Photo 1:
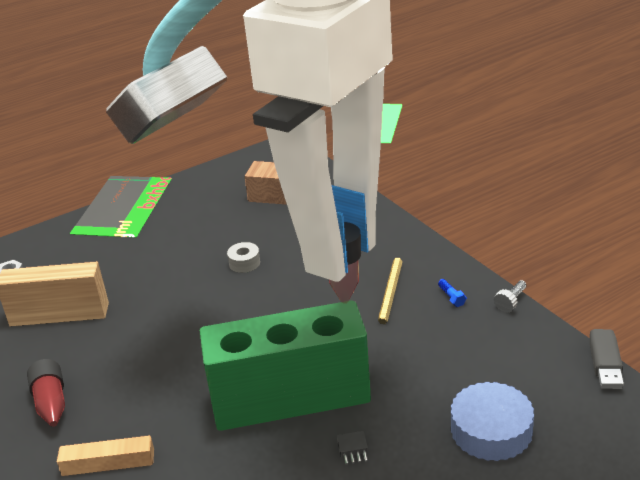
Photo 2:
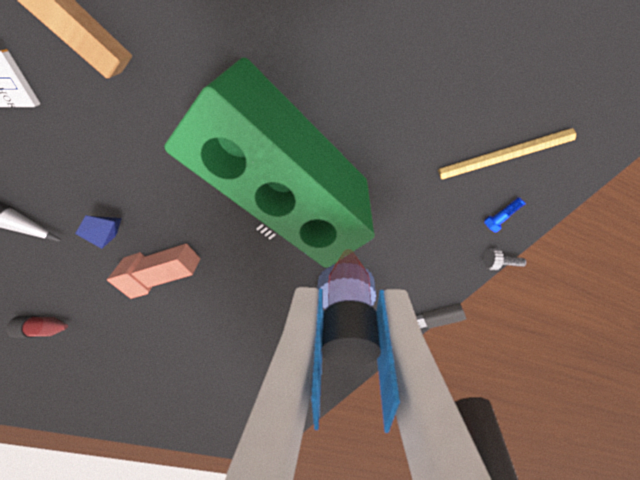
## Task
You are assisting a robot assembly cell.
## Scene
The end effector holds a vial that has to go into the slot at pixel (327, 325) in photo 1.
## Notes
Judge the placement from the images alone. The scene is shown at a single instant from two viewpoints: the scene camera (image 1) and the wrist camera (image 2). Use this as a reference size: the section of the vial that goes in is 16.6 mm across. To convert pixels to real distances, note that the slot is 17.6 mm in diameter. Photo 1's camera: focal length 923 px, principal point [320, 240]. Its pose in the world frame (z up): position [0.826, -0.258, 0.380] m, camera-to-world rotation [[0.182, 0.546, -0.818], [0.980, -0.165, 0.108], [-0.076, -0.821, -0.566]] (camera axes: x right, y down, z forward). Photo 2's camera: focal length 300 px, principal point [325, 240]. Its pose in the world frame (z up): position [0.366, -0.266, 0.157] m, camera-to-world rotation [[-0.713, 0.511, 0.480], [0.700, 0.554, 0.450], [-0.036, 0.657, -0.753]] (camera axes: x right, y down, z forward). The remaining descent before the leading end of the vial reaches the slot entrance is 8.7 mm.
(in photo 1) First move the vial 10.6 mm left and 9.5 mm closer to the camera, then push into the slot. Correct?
Yes. It's already straight, so go ahead.
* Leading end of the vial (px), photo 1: [344, 301]
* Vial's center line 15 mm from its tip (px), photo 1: [343, 280]
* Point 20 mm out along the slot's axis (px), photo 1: [324, 297]
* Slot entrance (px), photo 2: [318, 234]
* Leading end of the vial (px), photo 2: [348, 252]
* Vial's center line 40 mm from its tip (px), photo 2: [350, 333]
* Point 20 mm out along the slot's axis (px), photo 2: [315, 265]
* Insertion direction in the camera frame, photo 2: [0.04, -0.66, 0.75]
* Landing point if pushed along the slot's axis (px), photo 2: [347, 239]
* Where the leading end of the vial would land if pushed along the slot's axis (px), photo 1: [345, 313]
